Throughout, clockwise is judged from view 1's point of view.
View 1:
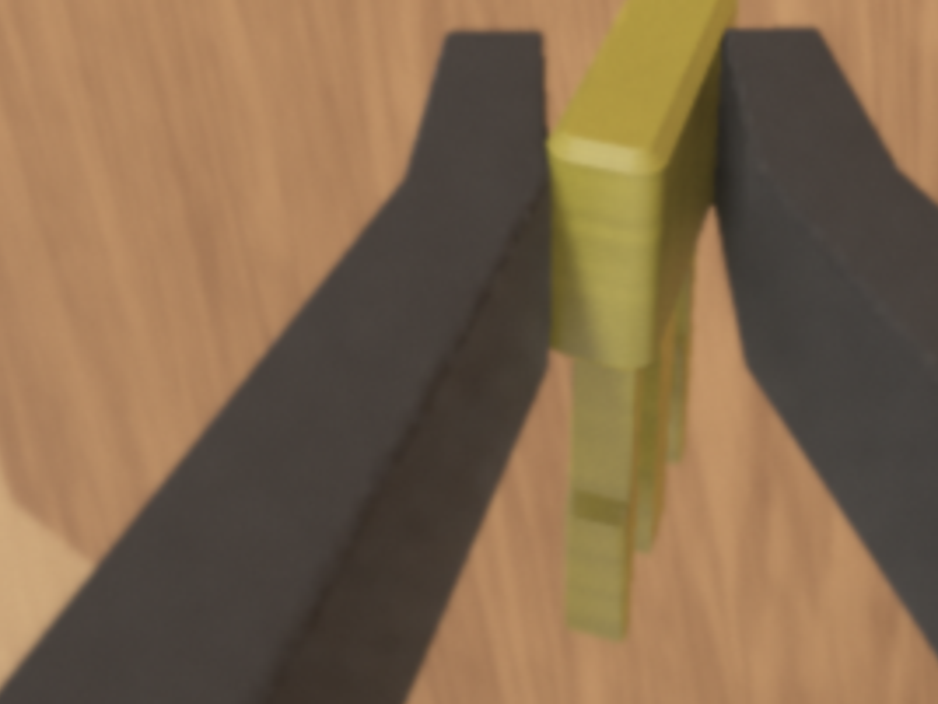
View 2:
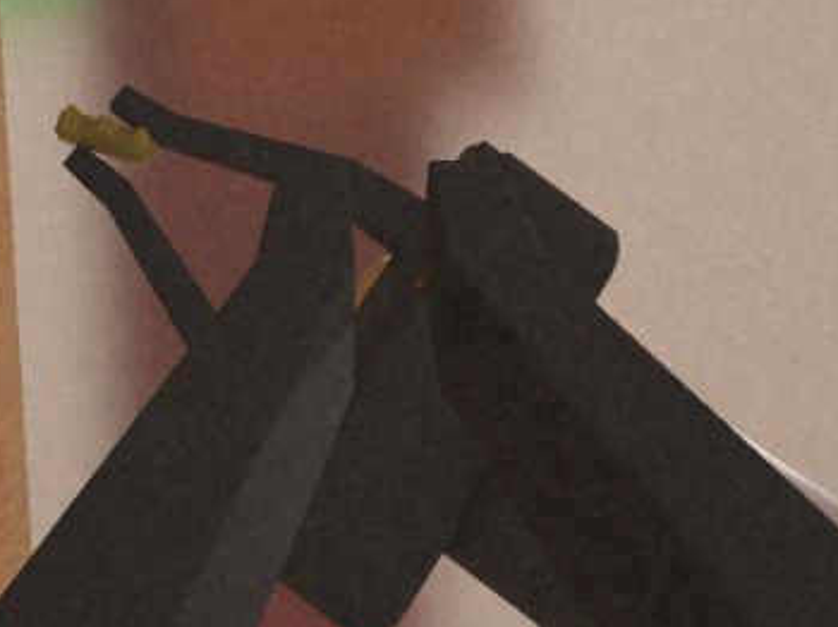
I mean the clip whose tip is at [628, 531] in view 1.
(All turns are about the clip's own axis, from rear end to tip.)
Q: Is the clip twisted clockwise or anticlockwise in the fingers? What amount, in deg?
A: clockwise, 19 deg
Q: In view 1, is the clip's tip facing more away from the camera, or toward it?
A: away
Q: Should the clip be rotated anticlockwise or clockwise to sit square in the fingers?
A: anticlockwise
